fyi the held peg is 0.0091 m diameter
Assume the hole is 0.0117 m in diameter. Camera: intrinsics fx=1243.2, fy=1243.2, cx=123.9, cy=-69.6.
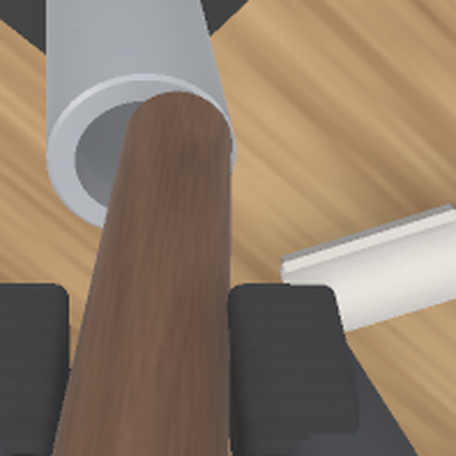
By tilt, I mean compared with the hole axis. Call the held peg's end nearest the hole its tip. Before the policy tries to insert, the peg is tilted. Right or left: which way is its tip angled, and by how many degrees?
Right, 7 degrees
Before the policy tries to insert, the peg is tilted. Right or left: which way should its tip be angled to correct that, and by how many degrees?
Left, 7 degrees
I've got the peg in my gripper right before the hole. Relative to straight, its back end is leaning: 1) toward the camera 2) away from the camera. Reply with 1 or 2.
1
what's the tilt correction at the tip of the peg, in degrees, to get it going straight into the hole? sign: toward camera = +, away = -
+11°
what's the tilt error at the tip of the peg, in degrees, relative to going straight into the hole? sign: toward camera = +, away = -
-11°
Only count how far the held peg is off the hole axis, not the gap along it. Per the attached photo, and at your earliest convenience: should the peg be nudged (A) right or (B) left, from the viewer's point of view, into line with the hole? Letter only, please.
B
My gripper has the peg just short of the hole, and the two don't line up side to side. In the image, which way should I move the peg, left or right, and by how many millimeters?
Left, 3 mm
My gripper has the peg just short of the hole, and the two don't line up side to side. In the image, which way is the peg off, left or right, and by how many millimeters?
Right, 3 mm
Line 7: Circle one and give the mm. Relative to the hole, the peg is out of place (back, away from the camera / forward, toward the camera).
Forward, toward the camera, 2 mm
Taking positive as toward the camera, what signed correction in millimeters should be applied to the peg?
-2 mm
